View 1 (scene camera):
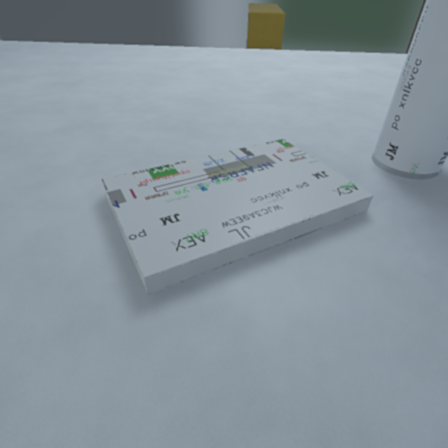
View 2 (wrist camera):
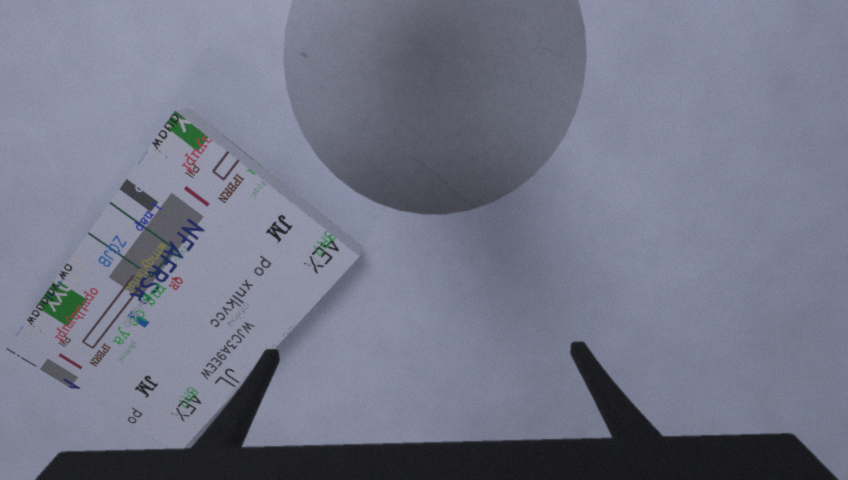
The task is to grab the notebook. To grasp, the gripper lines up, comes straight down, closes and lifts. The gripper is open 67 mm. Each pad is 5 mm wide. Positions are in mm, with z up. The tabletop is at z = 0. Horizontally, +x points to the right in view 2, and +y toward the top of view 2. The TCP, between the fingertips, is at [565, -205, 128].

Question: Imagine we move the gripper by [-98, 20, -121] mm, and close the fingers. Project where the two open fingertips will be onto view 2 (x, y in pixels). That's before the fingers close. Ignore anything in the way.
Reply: [122, 160] and [275, 157]

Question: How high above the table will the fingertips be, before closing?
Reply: 6 mm

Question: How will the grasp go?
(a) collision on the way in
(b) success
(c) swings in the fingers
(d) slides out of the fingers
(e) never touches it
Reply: d

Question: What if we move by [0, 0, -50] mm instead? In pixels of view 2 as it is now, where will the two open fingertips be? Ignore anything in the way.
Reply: [318, 268] and [526, 263]

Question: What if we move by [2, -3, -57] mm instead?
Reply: [330, 267] and [529, 262]

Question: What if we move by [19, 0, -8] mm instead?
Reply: [366, 336] and [639, 330]

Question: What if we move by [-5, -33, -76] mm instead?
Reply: [323, 317] and [494, 313]
